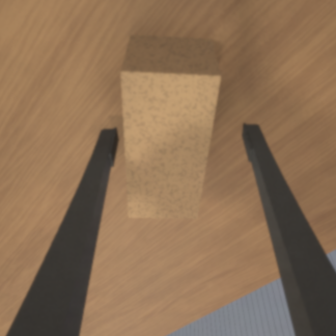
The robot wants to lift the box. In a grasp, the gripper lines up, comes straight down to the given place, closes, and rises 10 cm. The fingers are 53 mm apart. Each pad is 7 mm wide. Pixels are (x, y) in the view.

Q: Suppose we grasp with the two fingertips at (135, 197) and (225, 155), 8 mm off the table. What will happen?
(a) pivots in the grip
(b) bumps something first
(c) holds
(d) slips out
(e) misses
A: d
